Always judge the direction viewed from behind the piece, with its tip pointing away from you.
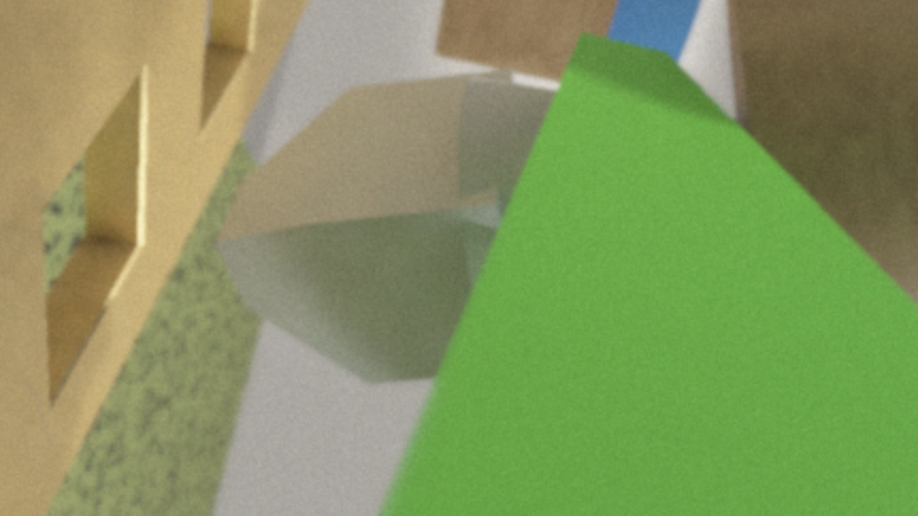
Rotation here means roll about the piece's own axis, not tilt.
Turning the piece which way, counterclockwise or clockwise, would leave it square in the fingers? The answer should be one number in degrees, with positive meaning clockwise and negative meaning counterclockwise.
4.0
